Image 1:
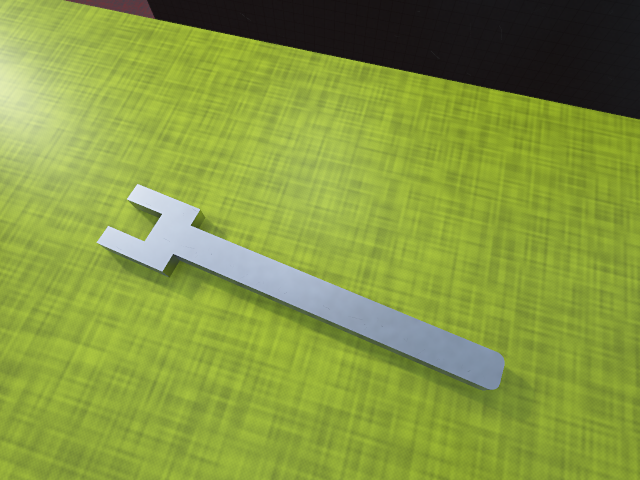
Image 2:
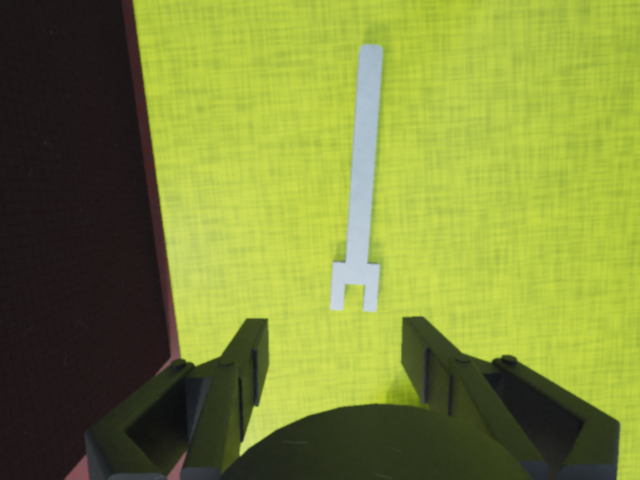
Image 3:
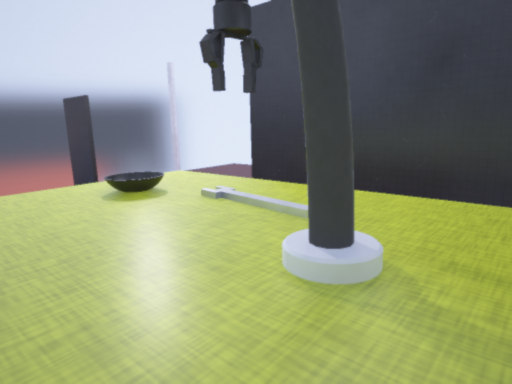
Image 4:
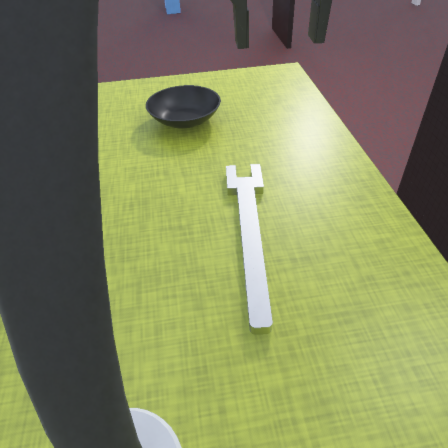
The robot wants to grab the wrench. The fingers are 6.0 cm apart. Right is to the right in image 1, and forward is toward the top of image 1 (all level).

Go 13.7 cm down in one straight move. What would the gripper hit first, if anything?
Nothing
